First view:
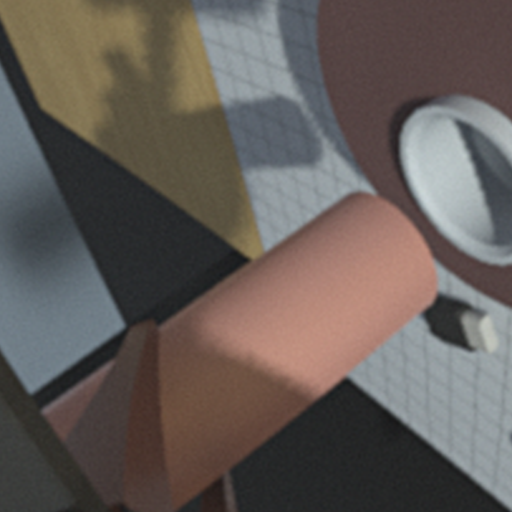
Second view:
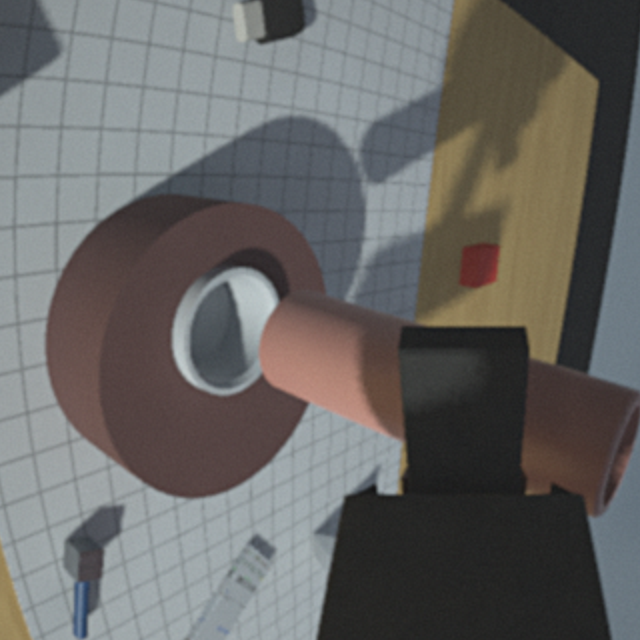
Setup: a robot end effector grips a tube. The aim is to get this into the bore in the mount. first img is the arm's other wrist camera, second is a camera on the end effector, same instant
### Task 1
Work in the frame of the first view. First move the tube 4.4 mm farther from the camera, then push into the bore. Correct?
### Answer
Not yet. That move goes the wrong way. Tilt the tube's back end 2° farther from the camera, pivoting on its leading end. Shift the tube 4.4 mm closer to the camera. Then guide it straight in.
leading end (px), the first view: (385, 251)
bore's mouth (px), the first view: (465, 188)
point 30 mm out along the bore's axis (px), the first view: (382, 253)
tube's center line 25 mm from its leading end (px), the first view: (308, 310)
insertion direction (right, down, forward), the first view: [0.79, -0.57, 0.22]
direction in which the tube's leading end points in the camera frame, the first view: [0.79, -0.56, 0.26]
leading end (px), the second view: (297, 339)
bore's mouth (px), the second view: (235, 332)
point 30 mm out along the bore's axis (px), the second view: (298, 354)
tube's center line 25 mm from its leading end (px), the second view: (357, 362)
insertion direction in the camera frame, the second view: [-0.88, -0.23, 0.42]
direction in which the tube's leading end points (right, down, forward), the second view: [-0.86, -0.26, 0.44]
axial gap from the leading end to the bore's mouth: 26.7 mm
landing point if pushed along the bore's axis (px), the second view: (241, 321)
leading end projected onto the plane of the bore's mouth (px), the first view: (458, 194)
